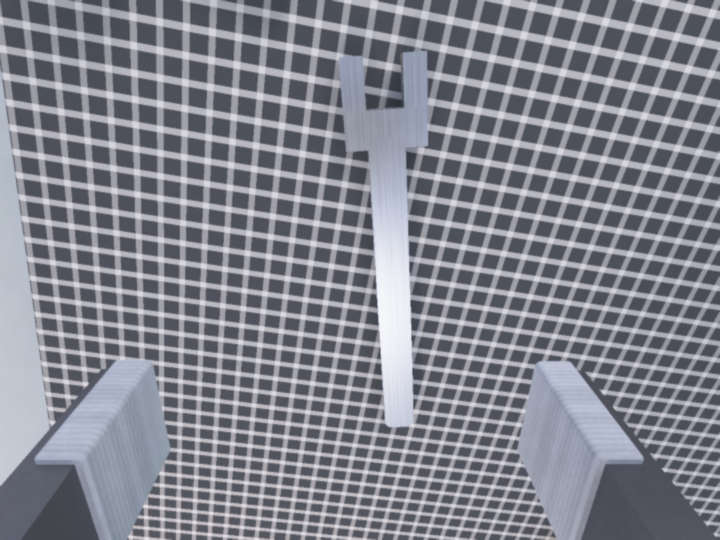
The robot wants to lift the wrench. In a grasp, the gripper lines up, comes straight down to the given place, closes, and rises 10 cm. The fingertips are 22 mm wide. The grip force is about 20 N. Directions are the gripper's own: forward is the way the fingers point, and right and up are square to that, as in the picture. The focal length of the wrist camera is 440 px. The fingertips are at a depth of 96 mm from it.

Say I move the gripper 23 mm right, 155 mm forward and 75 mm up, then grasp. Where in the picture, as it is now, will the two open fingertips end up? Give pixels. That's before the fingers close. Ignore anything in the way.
(316, 56) and (482, 59)

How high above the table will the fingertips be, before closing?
3 mm

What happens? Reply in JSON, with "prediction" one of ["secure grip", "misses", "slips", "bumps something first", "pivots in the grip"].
{"prediction": "pivots in the grip"}
